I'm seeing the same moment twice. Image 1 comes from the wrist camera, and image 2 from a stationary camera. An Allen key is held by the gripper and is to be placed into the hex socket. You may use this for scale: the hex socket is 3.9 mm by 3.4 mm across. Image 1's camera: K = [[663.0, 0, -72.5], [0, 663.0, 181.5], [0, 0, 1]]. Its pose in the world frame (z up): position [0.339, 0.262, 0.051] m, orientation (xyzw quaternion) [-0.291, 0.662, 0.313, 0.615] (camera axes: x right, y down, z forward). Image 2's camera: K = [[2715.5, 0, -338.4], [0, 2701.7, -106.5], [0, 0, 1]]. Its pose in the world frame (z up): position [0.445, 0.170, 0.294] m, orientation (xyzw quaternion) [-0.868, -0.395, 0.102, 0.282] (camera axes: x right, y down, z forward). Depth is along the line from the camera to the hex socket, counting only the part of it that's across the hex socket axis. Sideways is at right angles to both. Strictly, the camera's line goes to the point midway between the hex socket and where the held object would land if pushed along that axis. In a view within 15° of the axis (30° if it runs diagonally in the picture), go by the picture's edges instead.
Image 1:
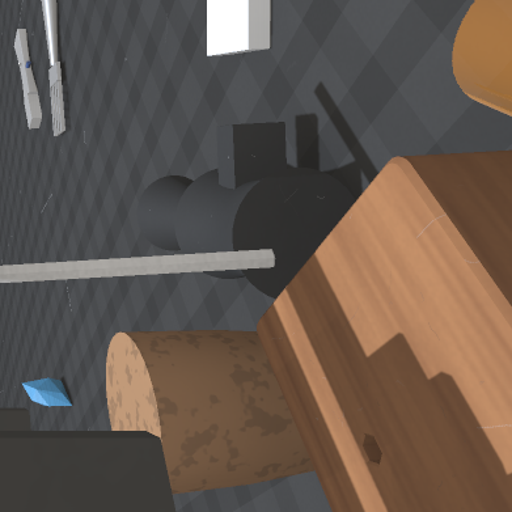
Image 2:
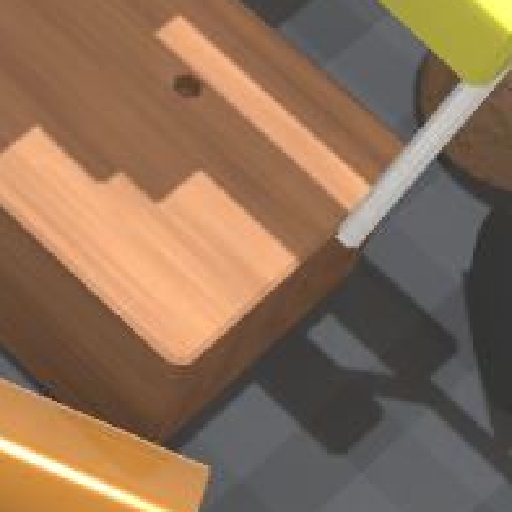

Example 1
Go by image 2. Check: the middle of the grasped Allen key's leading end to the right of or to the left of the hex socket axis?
Right

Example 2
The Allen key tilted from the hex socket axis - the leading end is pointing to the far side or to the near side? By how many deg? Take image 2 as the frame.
Near side, 5.8°

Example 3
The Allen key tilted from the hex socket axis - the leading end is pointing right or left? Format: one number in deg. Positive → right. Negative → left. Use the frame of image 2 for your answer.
-7.4

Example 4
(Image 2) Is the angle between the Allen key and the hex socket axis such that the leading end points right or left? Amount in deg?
Left, 7.4°

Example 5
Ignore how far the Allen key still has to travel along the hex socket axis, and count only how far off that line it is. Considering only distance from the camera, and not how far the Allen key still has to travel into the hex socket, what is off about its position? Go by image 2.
It is too close to the camera

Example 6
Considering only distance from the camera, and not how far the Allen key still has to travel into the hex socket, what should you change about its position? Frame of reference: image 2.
Move it farther from the camera
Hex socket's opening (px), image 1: x=370, y=449
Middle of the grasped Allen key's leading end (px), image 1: x=271, y=258
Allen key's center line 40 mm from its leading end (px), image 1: x=21, y=273
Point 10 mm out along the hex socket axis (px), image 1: x=299, y=454
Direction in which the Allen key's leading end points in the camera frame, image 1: [0.99, -0.08, -0.12]
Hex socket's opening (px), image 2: x=188, y=84
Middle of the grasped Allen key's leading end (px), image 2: x=347, y=237
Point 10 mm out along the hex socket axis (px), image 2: x=204, y=45
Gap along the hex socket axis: 3.2 mm
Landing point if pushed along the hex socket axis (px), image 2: x=341, y=249
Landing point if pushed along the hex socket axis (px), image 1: x=291, y=256

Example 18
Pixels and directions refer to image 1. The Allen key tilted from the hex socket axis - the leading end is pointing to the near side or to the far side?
Near side
